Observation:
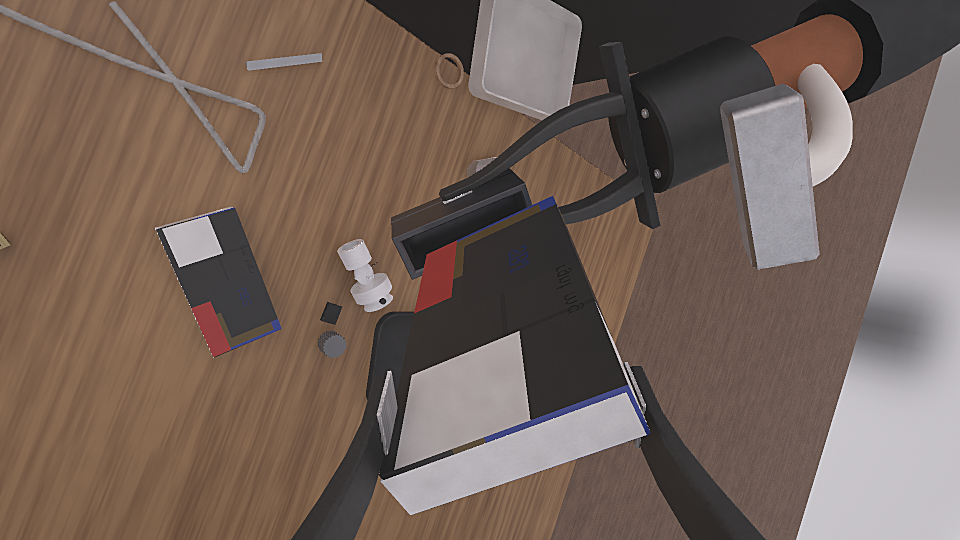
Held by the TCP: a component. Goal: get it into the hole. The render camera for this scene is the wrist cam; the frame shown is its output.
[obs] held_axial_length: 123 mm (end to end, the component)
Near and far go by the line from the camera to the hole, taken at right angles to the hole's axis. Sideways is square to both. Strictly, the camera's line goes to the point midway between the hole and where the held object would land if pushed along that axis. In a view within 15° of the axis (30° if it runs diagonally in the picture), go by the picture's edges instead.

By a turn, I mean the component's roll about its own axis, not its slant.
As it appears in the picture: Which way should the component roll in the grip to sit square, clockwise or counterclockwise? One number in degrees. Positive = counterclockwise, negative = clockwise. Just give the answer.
-24
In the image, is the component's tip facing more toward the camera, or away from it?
away
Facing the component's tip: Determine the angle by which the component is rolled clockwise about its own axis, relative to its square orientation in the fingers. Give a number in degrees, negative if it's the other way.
24
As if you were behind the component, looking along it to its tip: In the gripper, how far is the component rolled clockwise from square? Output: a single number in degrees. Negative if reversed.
-24
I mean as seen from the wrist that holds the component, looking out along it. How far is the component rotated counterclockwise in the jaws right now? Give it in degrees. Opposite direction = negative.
24
